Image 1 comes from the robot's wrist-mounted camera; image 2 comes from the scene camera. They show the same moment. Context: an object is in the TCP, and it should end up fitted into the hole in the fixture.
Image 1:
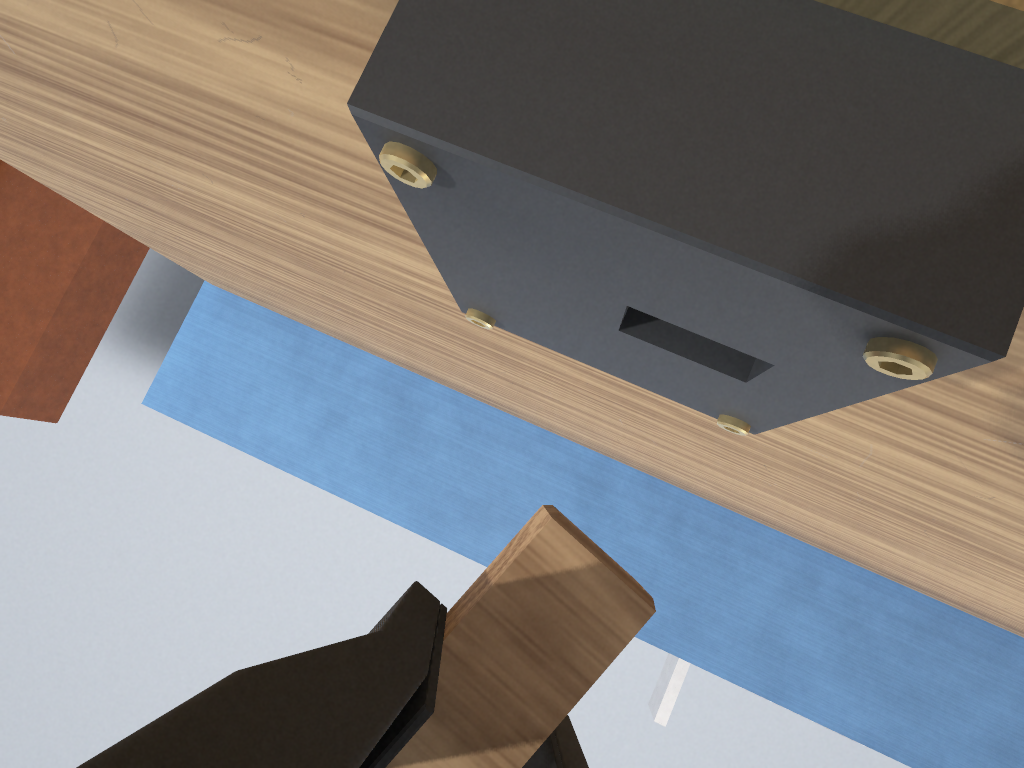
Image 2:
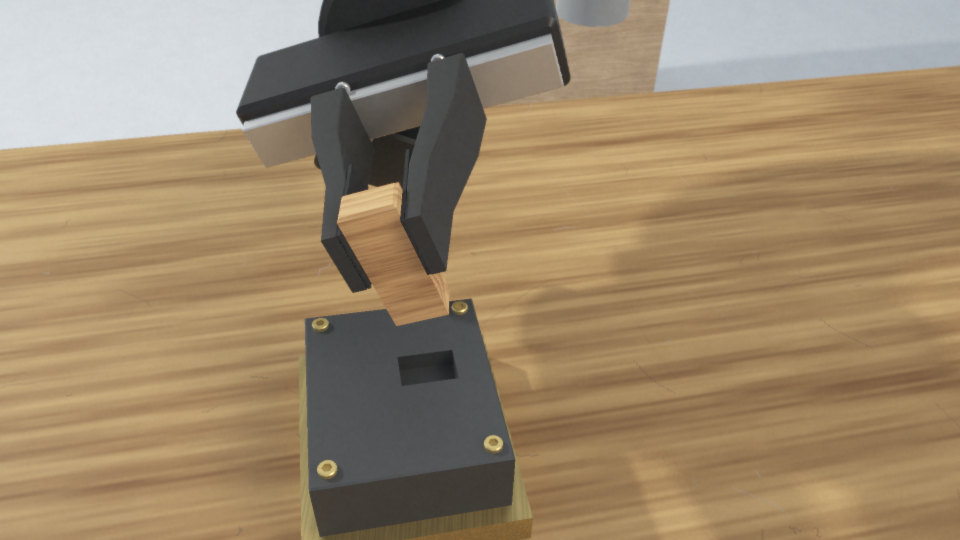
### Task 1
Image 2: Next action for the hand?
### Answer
Swing the object's back end 18 degrees right and 2 degrees away from the camera, pivoting on its tip. Roll it 10 degrees counterclockwise, as seen from its back end. Shift the object 1.6 mm away from the camera. Then push it straight in.
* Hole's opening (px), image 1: [689, 346]
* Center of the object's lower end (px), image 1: [600, 549]
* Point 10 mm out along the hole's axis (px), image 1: [660, 417]
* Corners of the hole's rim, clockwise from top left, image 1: [626, 305], [774, 365], [746, 382], [618, 330]
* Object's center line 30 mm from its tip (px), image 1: [439, 734]
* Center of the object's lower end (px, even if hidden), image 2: [424, 308]
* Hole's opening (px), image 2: [427, 367]
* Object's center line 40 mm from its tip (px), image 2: [372, 211]
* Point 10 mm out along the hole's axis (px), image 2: [426, 346]
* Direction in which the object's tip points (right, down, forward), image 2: [0.29, 0.68, 0.67]
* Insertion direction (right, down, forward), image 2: [-0.02, 0.76, 0.65]
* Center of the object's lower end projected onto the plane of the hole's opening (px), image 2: [427, 371]
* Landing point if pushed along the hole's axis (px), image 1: [684, 347]

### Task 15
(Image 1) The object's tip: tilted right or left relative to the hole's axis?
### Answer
Right
